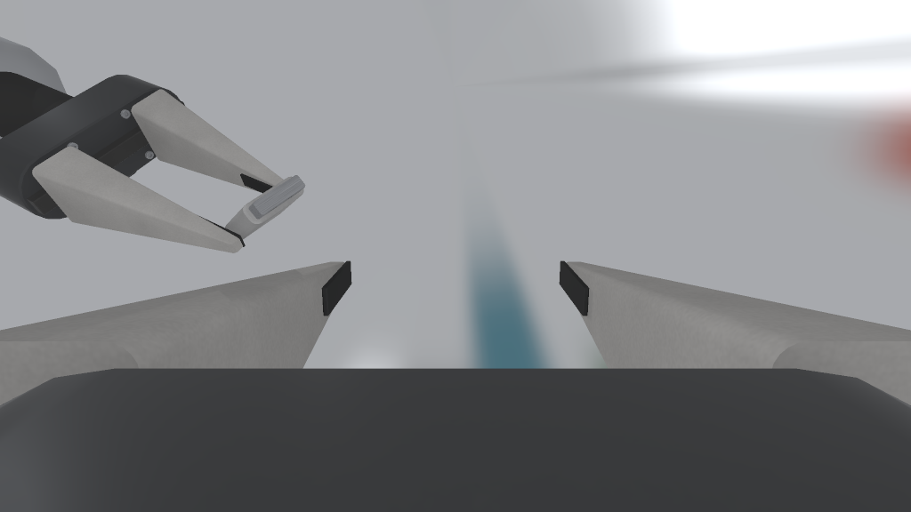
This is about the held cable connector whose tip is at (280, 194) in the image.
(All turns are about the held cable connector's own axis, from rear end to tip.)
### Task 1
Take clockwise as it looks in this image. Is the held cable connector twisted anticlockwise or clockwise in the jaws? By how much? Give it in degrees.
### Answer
Clockwise, 8°
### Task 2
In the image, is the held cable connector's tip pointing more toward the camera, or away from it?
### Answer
Toward
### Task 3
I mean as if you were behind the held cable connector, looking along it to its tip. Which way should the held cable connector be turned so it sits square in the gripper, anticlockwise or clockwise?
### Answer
Clockwise
